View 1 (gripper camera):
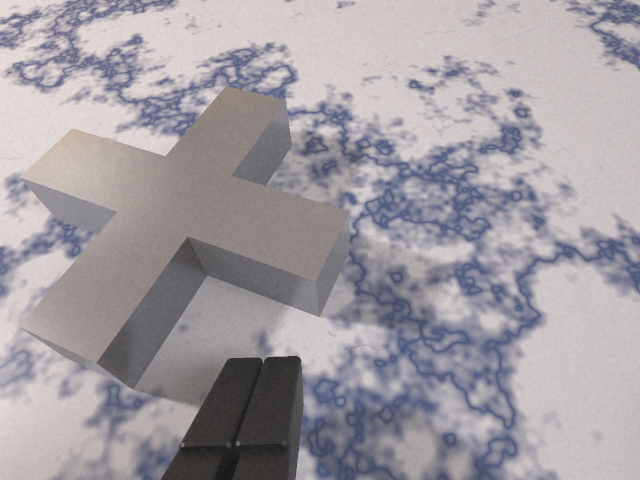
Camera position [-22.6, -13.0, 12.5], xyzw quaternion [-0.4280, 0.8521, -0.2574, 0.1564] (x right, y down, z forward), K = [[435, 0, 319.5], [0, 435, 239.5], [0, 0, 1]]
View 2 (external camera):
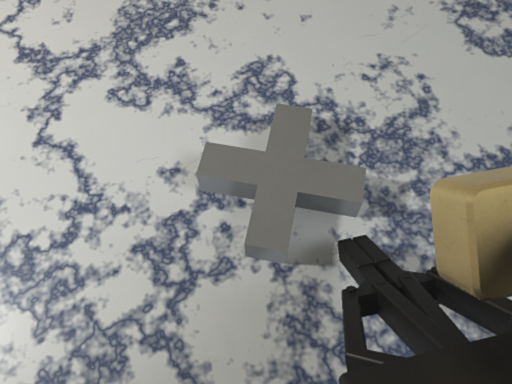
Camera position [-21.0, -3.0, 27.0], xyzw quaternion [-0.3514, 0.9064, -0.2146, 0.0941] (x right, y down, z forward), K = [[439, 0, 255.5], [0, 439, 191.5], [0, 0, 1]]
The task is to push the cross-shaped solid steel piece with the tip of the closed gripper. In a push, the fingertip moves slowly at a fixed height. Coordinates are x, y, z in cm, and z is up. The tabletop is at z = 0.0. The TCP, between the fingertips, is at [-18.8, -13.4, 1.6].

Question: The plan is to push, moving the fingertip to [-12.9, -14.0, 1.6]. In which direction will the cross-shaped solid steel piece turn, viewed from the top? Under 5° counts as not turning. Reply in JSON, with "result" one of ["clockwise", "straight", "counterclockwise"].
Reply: {"result": "straight"}

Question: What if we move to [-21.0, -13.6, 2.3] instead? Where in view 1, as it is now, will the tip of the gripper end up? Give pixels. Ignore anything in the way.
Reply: [321, 451]

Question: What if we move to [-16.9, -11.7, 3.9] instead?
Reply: [133, 327]

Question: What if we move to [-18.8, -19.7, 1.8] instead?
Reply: [447, 251]
